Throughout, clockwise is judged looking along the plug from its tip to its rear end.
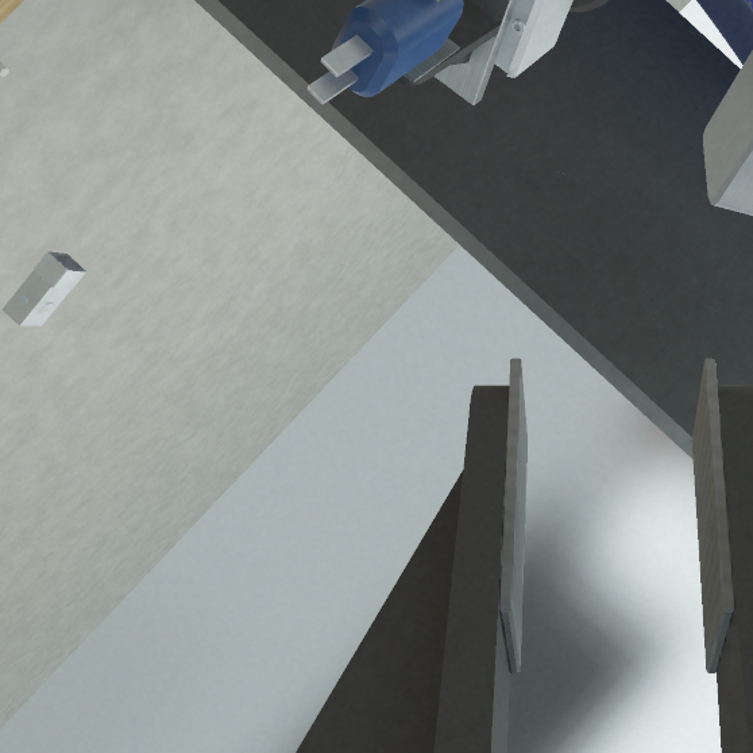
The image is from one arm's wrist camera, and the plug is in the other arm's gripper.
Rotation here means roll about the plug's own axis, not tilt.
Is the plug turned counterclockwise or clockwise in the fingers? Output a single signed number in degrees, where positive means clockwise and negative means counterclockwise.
12
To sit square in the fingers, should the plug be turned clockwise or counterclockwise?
Counterclockwise
